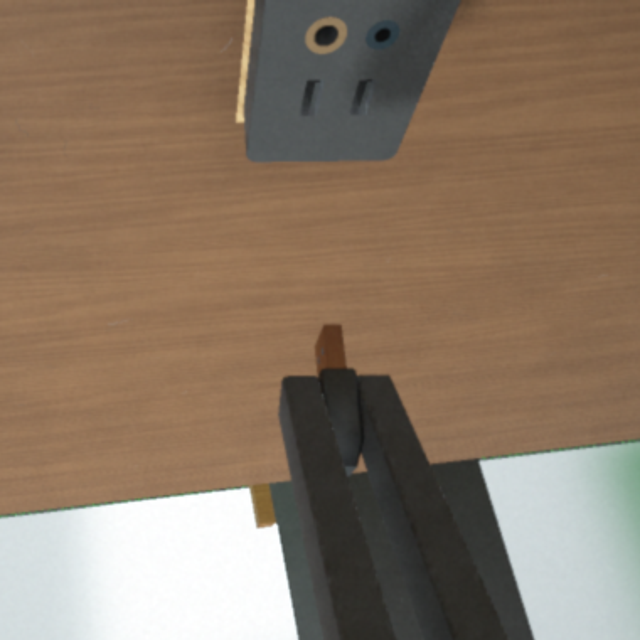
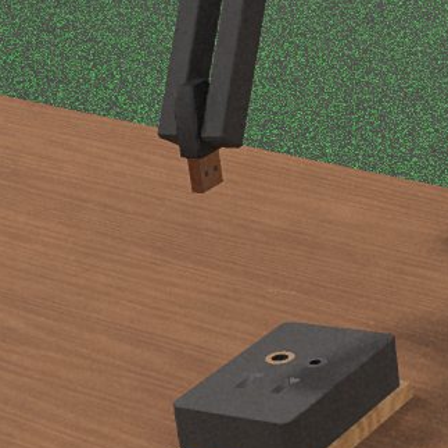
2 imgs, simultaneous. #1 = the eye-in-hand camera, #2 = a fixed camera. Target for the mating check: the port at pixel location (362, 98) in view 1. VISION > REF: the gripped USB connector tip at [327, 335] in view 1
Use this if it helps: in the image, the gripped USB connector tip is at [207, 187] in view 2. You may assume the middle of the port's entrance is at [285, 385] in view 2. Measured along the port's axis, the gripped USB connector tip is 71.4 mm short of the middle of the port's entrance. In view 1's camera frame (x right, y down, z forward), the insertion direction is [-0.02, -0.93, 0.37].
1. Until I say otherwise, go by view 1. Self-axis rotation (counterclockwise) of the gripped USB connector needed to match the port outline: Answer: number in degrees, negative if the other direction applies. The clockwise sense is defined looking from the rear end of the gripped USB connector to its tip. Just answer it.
0
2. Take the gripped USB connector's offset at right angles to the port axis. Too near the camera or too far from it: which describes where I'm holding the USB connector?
Too far from it.
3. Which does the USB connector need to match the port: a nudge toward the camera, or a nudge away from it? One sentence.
It needs a nudge toward the camera.
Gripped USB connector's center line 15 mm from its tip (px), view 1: [333, 390]
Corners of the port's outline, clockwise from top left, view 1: [359, 79], [377, 79], [365, 115], [348, 115]
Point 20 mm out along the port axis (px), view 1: [371, 154]
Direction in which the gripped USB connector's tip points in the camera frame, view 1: [-0.02, -0.93, 0.37]
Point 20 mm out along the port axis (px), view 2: [277, 330]
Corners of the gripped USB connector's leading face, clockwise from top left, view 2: [191, 193], [212, 181], [223, 181], [203, 193]
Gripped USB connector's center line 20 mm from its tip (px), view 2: [199, 128]
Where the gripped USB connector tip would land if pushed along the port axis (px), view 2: [236, 387]
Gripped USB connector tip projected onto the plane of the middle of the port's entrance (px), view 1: [303, 116]
